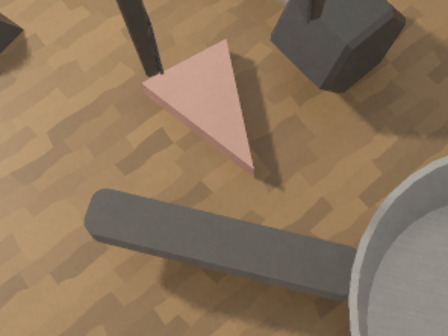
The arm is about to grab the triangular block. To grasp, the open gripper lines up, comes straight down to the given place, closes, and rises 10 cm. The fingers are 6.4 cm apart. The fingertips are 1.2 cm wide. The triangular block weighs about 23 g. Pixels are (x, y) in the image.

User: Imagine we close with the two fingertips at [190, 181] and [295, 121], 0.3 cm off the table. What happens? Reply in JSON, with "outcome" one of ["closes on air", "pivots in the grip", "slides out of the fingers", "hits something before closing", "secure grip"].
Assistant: {"outcome": "secure grip"}
